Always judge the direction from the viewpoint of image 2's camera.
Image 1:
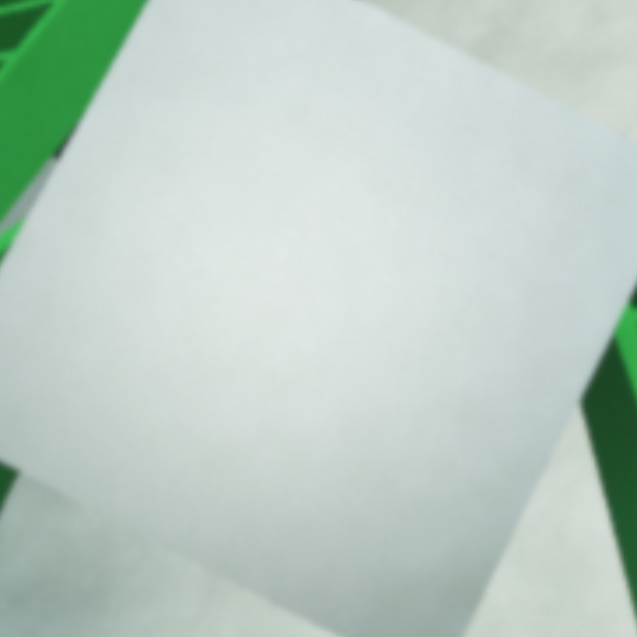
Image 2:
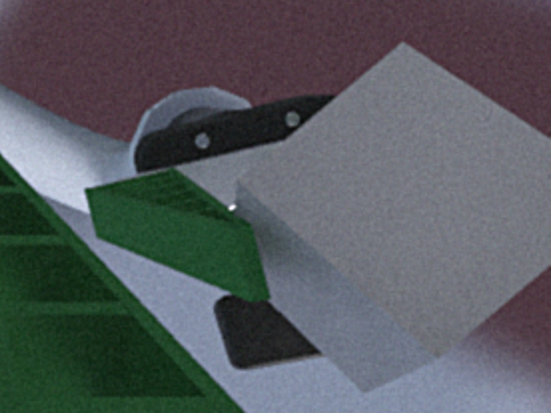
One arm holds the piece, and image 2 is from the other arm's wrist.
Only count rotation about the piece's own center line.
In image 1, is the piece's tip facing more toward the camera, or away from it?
away
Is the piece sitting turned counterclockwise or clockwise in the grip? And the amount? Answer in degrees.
counterclockwise, 27.3°
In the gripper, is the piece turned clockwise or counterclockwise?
counterclockwise
